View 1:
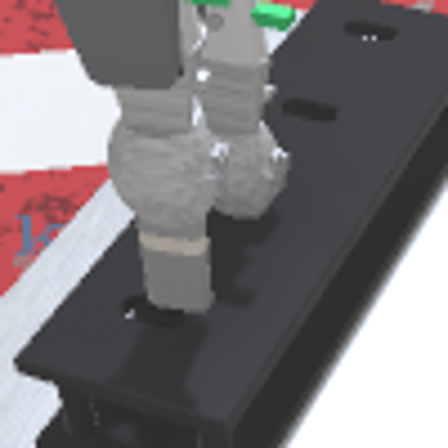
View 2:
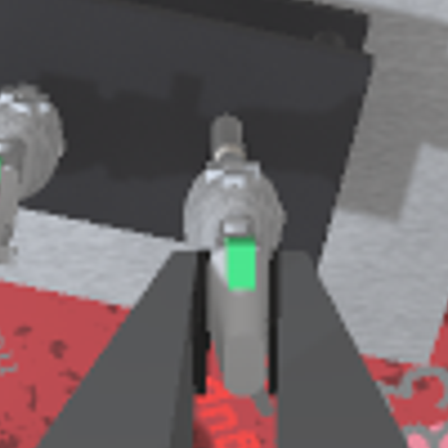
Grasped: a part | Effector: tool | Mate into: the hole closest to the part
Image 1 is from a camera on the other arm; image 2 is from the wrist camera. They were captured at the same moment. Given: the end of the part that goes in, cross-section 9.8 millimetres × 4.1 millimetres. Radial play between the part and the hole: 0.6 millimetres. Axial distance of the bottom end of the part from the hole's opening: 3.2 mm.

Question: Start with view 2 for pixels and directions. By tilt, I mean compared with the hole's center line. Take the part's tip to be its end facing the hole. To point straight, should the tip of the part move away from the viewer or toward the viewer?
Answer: toward
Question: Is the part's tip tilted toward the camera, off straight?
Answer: No.
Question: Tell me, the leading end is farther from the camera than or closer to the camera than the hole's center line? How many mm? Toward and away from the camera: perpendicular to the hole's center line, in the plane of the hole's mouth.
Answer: 4.6 mm closer
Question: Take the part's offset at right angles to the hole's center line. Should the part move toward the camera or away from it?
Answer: away
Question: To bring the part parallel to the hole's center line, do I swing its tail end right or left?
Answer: left
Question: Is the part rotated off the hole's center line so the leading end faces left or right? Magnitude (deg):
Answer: 5° left
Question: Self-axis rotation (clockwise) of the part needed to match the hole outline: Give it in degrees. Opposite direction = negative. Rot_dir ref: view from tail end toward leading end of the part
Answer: 12
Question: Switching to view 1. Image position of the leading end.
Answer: (180, 299)
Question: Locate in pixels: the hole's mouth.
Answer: (154, 310)
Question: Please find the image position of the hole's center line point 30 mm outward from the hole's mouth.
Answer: (128, 135)
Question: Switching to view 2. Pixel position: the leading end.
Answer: (226, 145)
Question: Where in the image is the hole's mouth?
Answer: (225, 164)
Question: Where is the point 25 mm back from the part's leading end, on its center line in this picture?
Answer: (232, 222)
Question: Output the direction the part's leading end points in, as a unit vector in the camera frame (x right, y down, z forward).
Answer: [-0.08, -0.43, 0.90]
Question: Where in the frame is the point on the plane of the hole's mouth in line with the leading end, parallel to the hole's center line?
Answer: (228, 136)
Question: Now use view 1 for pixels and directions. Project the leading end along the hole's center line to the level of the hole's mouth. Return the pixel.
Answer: (182, 316)
